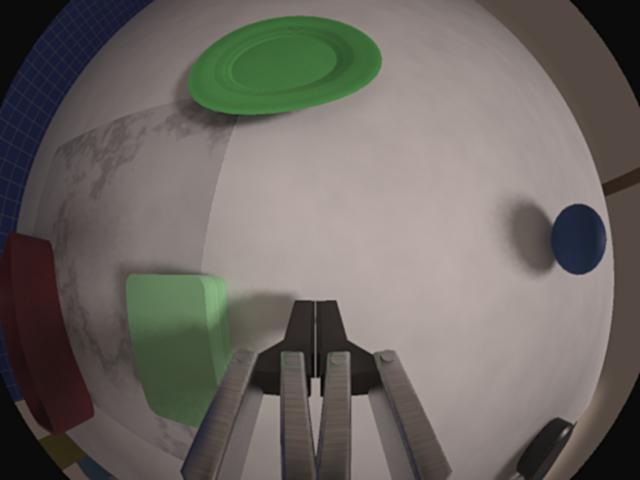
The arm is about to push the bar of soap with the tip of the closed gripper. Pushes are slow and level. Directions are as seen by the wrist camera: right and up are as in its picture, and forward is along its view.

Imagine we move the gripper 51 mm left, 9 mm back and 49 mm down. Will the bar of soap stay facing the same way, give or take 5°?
No

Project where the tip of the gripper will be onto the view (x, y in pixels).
[218, 398]
